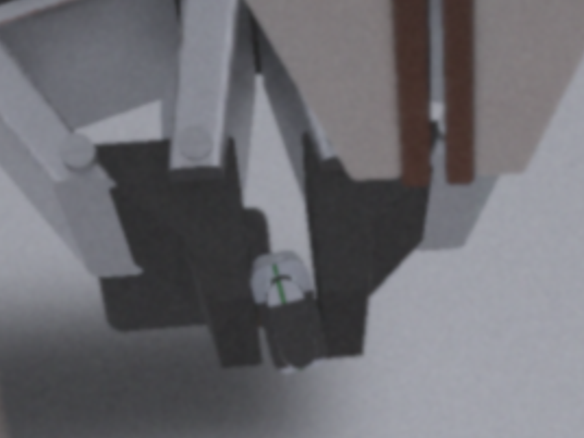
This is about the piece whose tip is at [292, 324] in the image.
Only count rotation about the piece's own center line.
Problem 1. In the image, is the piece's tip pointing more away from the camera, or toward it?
toward
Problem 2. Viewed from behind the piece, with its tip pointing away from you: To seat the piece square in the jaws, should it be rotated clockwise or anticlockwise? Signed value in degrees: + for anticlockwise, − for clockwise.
+9
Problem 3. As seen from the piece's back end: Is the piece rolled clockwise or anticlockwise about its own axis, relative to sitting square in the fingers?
clockwise
